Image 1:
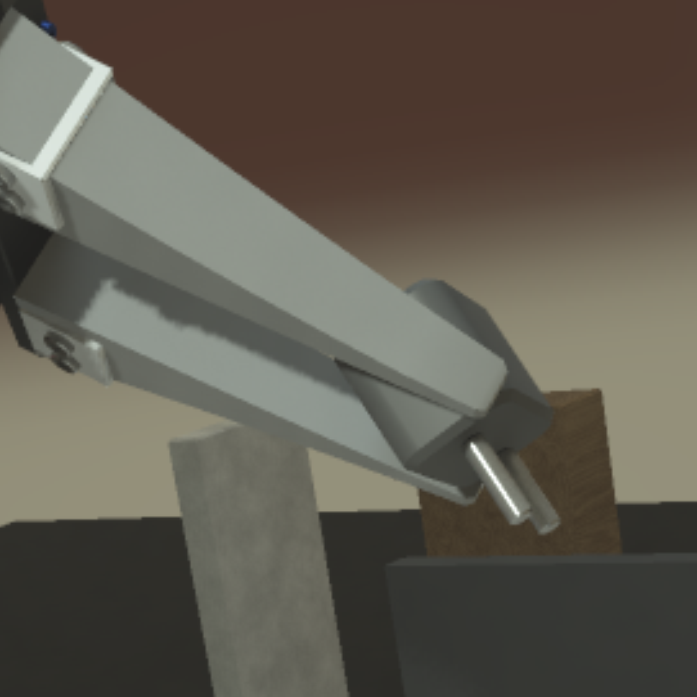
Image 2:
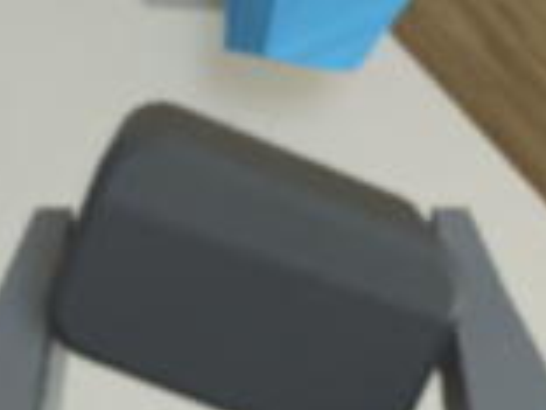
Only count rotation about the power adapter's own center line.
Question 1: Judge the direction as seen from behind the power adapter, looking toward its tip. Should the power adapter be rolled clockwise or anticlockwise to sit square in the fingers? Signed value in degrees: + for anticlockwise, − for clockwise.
+23
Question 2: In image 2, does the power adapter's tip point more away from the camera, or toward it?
away
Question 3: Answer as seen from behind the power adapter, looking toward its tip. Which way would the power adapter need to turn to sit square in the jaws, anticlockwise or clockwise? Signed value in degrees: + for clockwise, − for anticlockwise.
-23
